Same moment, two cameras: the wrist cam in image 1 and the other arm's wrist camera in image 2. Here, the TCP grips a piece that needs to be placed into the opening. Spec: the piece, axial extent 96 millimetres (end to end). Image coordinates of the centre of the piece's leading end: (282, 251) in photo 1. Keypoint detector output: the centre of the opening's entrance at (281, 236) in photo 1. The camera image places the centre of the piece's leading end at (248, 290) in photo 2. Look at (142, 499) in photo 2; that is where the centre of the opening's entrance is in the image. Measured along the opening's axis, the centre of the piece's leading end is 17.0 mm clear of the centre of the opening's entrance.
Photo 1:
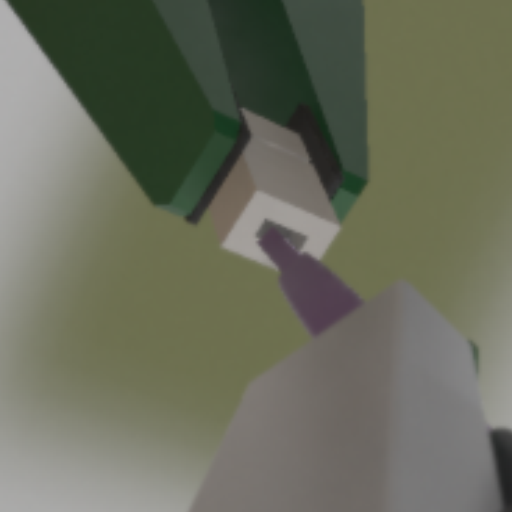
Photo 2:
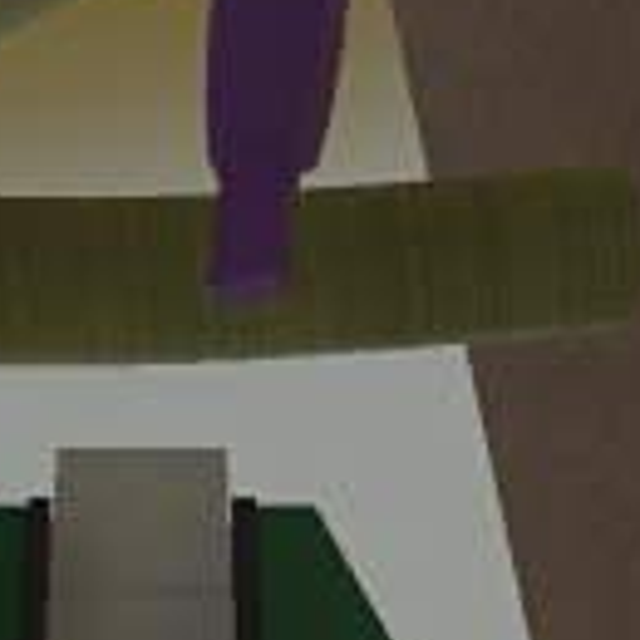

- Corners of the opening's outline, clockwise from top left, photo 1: (265, 218), (309, 237), (297, 254), (254, 236)
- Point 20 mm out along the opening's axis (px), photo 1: (321, 339)
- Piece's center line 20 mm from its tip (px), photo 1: (338, 314)
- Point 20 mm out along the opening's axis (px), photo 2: (143, 340)
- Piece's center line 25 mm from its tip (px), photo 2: (273, 58)
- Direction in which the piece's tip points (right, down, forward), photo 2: [-0.10, 0.74, -0.67]
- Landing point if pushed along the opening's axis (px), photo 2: (256, 424)
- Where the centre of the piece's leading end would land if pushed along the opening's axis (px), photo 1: (251, 169)
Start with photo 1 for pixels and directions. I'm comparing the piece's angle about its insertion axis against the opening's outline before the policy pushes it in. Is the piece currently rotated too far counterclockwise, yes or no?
No.
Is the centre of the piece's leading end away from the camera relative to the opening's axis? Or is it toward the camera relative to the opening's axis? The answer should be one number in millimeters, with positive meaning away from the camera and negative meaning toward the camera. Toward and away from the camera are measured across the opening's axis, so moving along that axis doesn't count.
-9.1
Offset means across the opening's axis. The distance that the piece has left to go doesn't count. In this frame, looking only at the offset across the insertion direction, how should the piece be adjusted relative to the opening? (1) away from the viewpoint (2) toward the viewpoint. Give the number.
1
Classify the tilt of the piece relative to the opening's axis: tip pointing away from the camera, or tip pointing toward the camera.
Away
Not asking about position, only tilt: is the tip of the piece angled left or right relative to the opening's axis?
Left
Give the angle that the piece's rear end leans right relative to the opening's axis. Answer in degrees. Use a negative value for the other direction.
7
